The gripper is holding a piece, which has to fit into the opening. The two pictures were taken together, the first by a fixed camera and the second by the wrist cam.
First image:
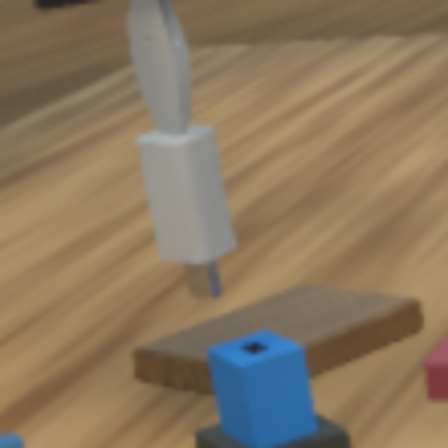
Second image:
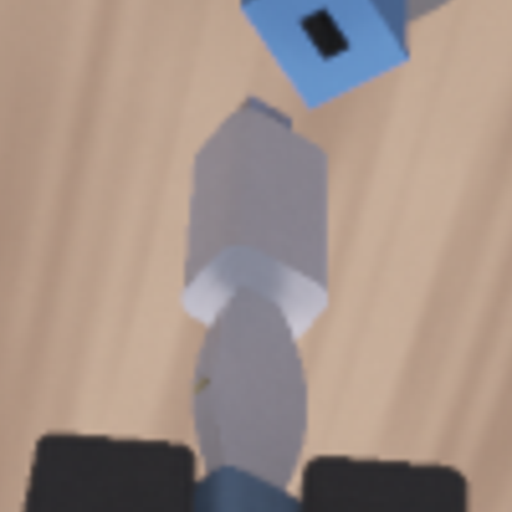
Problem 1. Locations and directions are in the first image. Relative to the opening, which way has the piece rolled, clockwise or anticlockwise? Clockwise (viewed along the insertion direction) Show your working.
Across its tip, its midline runs from (200, 299) to (211, 292)
Matched to the opening, that would run from (198, 298) to (213, 293)
So it's rolled about 24° anticlockwise
=> Anticlockwise
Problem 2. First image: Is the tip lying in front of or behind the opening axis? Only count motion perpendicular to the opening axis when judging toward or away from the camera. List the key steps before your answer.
The first image: tip at (206, 295), opening at (254, 348)
The second image: tip at (262, 115), opening at (324, 34)
Let g be the gap along the axis, d the offset away from the first image's camera, and s the offset to the right in the first image
s ≈ -4.8 mm
In the first image it looks 7.6 mm out along the axis: 0.95 g + 0.31 d = 7.6
In the second image it looks 6.1 mm out along the axis: 0.5 g - 0.86 d - 0.15 s = 6.1
Solving: g = 8.4 mm, d = -1.3 mm
=> In front
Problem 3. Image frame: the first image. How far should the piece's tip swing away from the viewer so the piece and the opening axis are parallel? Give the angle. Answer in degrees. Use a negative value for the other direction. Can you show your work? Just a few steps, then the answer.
If it were straight, the piece would be seen about 74° from end-on
It's seen about 70° from end-on
Its back end leans 74 - 70 = 4° toward the viewer, so its tip points away from the viewer
=> -4
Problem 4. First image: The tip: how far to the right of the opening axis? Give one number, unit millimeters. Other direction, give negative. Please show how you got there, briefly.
Tip at (206, 295), opening at (254, 348)
Gap along the axis ≈ 8.4 mm
Pushed straight in, it lands at (217, 358)
Its miss has a component of 37.5 px to the left
Scale that way ≈ 7.75 px/mm
Offset = 37.5 / 7.75 = 4.8 mm
=> -4.8
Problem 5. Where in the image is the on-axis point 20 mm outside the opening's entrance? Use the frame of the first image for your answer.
(226, 200)
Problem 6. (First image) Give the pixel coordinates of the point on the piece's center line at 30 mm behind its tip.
(163, 72)
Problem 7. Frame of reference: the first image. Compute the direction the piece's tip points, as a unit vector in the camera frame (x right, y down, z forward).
[0.19, 0.96, 0.22]
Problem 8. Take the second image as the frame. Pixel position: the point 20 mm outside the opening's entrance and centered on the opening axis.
(321, 175)
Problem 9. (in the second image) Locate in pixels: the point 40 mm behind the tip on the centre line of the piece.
(246, 485)
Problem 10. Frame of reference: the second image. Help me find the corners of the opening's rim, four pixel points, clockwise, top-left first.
(296, 20), (325, 5), (352, 47), (324, 61)
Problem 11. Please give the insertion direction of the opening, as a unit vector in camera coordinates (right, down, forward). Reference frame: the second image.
[0.07, -0.61, 0.79]
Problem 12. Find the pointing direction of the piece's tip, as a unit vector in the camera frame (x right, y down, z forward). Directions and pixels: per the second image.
[0.06, -0.66, 0.75]
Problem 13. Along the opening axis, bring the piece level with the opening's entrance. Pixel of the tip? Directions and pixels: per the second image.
(266, 58)
